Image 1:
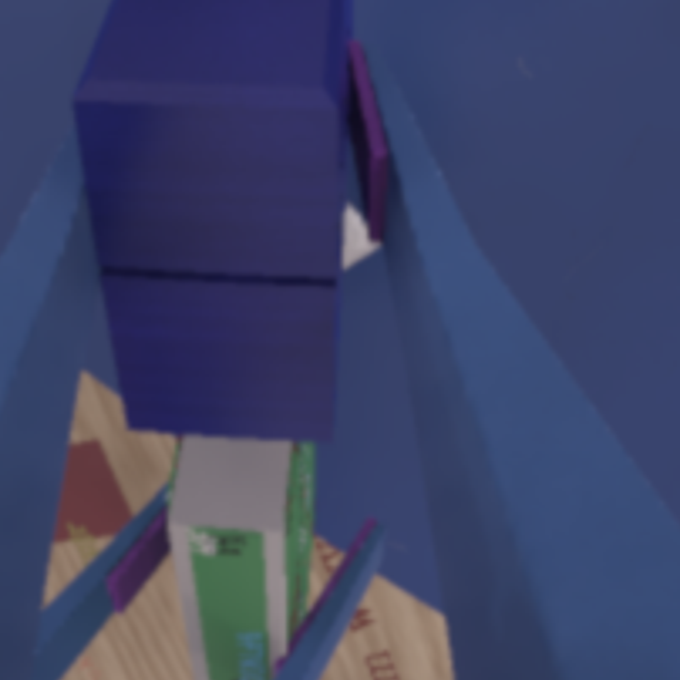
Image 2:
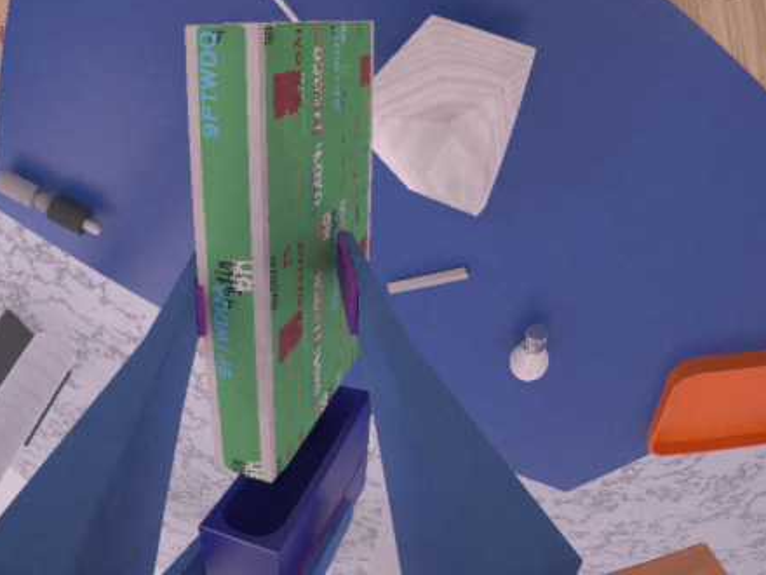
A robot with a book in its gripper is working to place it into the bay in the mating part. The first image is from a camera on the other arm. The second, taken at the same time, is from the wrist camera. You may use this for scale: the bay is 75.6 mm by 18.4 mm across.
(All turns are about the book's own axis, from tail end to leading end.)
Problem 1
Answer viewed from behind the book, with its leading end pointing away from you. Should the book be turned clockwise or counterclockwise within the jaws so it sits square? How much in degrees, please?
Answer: 25 degrees counterclockwise
